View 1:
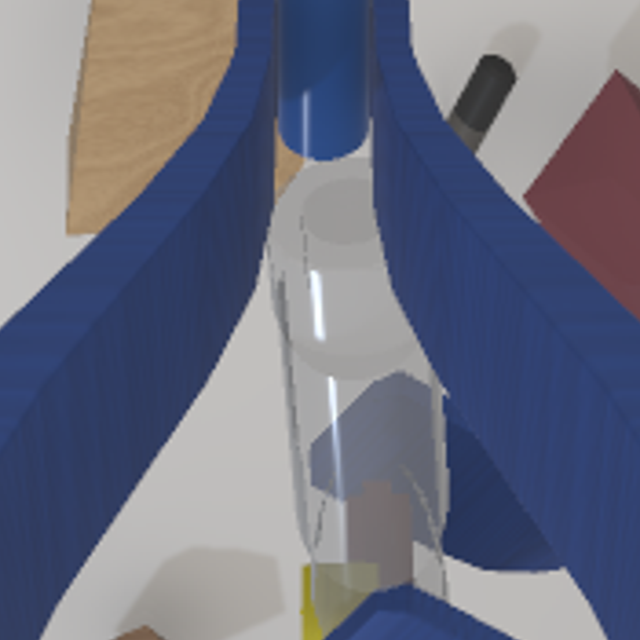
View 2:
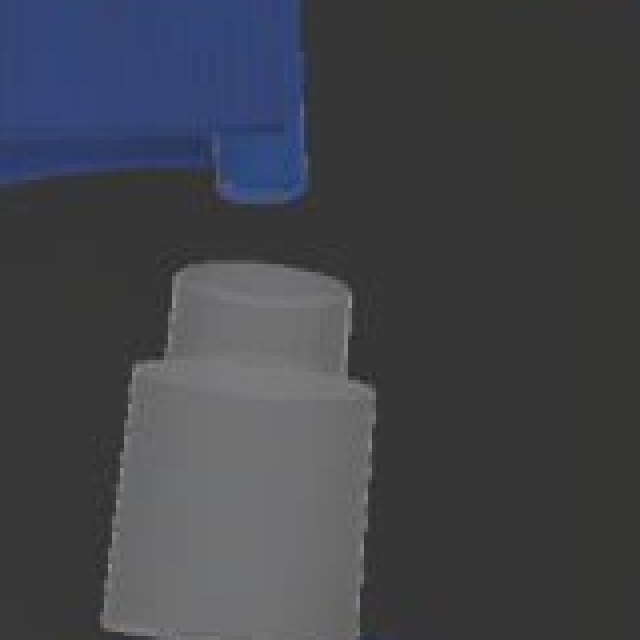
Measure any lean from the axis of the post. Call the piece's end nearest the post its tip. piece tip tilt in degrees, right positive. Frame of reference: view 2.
7

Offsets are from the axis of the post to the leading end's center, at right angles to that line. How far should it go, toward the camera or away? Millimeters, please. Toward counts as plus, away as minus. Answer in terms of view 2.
-2.5 mm

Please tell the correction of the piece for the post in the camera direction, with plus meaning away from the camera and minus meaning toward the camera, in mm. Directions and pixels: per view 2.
+2.5 mm

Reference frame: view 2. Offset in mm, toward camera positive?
2.5 mm

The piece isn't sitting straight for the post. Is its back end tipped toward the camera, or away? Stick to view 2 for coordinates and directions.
Toward
